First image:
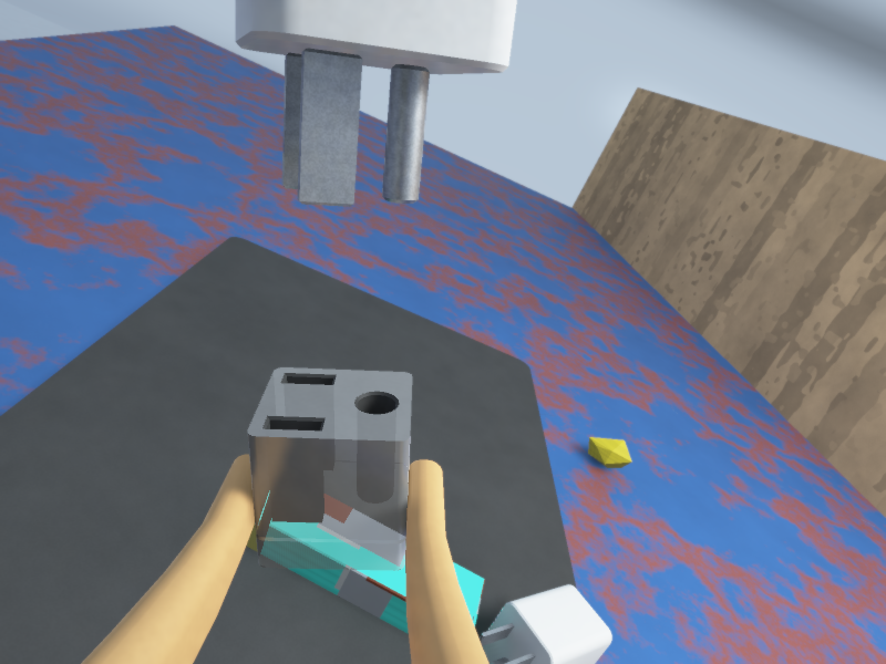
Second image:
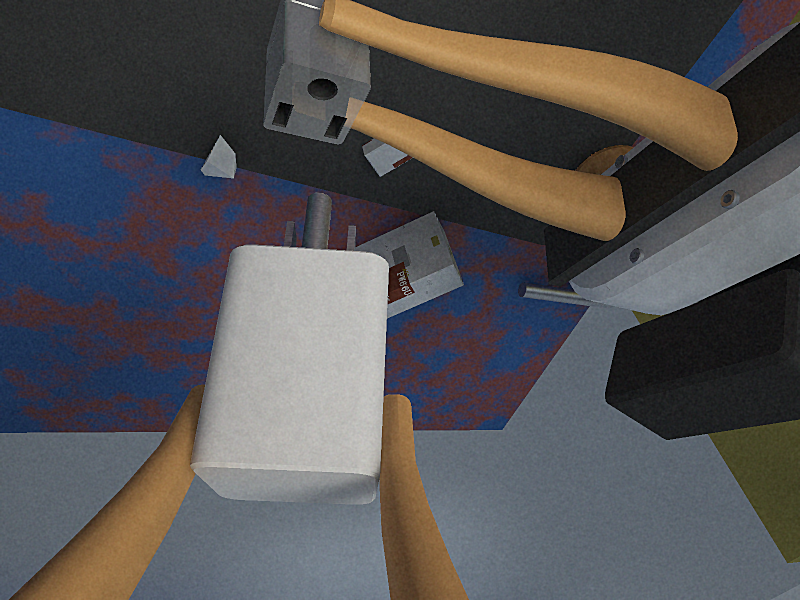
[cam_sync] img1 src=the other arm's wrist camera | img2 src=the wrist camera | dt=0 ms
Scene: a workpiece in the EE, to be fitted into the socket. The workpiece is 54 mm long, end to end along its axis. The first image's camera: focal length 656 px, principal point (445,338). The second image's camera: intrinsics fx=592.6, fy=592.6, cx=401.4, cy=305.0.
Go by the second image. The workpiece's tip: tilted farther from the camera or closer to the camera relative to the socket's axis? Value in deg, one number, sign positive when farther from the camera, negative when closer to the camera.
4

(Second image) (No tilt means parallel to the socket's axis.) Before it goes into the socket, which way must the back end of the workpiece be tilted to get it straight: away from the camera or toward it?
The back end must be tilted 4° away from the camera.

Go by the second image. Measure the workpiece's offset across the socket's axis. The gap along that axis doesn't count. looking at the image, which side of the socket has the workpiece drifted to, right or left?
right

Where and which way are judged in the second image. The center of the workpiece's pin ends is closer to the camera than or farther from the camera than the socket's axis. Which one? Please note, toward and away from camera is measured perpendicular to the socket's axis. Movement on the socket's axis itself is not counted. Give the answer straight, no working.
Closer

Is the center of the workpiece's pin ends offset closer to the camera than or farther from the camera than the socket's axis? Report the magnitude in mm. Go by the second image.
3 mm closer

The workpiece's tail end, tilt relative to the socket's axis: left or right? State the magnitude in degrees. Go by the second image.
5 degrees left

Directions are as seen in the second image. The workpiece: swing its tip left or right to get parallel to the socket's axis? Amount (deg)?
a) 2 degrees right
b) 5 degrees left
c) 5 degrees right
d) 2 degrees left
b

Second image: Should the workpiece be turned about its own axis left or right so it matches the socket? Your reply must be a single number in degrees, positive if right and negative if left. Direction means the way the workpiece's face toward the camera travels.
19

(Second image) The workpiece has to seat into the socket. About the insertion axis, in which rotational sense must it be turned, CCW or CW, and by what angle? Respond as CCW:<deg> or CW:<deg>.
CW:19
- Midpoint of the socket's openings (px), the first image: (337,401)
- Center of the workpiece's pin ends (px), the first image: (355,198)
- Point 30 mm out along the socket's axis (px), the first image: (334,200)
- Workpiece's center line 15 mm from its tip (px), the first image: (363,73)
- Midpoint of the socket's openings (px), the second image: (315,107)
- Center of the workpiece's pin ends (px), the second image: (321,216)
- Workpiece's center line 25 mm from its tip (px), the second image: (309,326)
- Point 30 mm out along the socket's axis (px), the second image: (314,220)
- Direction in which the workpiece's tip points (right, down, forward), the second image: [0.03, -0.88, 0.47]
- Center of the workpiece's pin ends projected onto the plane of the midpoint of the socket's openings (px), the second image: (321,99)
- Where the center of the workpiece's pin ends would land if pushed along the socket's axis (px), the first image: (355,403)
